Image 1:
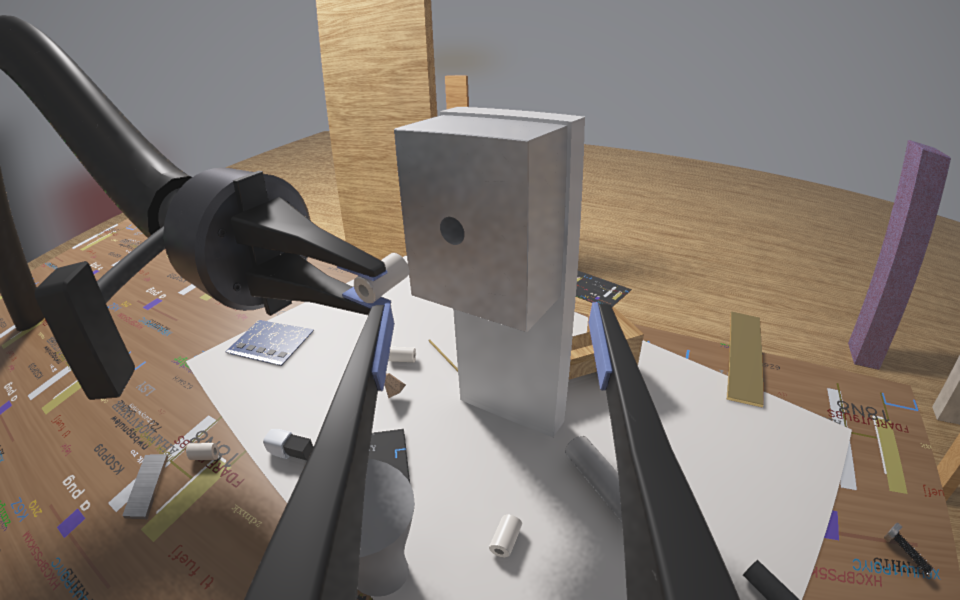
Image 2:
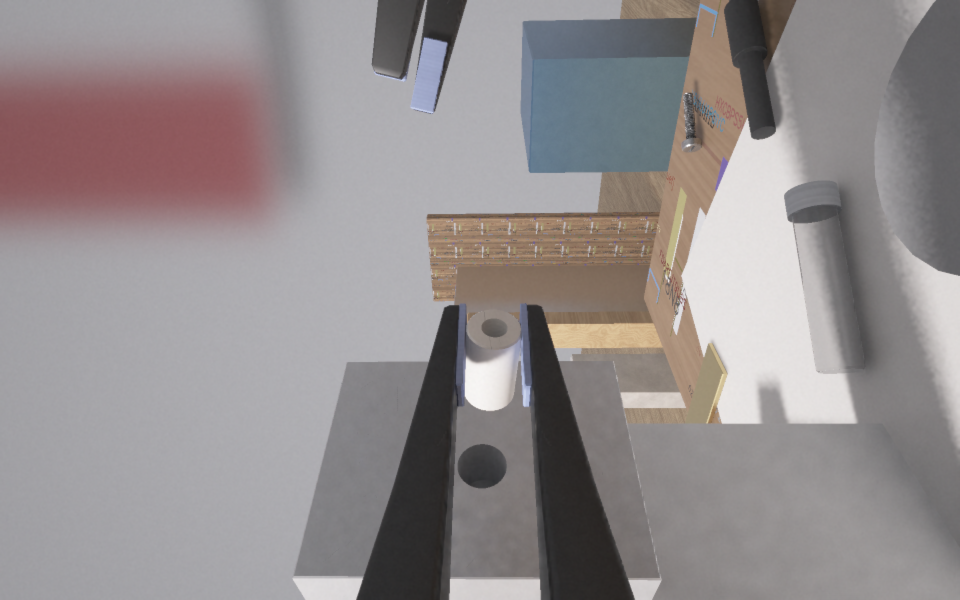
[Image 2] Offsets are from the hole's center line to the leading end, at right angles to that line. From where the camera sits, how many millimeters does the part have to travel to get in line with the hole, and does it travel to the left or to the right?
2.6 mm, to the left

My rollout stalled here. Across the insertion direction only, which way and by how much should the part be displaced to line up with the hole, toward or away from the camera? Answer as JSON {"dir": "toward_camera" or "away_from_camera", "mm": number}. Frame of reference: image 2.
{"dir": "away_from_camera", "mm": 2.1}

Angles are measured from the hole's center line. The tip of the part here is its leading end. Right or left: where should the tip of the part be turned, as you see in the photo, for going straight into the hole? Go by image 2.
right

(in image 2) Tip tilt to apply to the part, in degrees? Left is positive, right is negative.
-3.6°

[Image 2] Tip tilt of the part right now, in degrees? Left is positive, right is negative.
+3.6°
